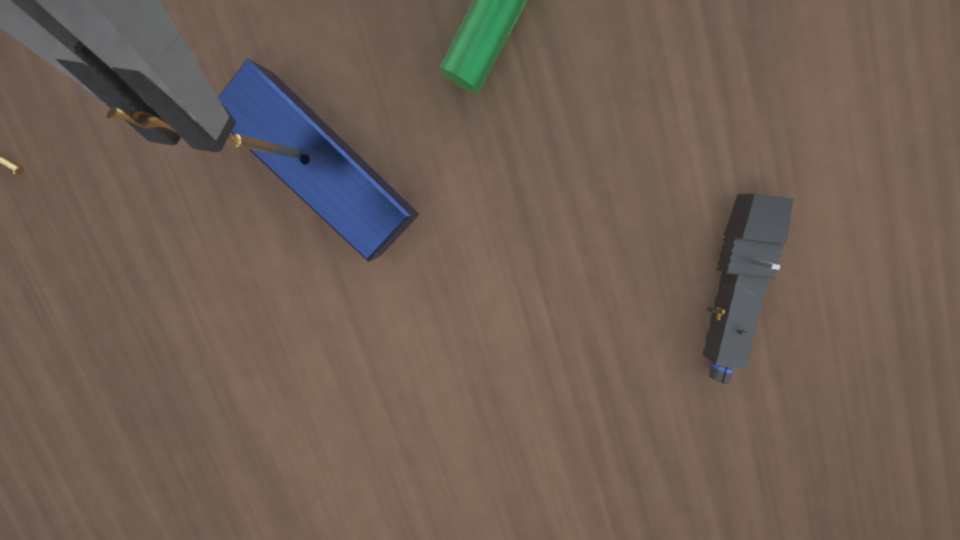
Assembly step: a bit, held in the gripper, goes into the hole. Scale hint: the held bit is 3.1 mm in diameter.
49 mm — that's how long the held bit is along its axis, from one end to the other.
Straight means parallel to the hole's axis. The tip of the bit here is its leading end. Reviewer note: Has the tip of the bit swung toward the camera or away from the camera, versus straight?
The tip has swung 10° toward the camera.

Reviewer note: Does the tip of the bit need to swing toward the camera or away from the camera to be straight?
The tip needs to swing 10° away from the camera.

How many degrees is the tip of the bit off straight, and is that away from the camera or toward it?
10°, toward the camera

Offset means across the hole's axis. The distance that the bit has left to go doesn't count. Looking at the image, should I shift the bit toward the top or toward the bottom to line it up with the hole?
Shift it toward the bottom of the image.

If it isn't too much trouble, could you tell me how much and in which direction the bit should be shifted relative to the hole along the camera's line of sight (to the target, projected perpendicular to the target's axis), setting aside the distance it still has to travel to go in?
2.7 mm toward the camera

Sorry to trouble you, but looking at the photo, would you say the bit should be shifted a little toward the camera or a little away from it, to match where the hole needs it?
toward

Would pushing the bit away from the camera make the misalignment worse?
Yes
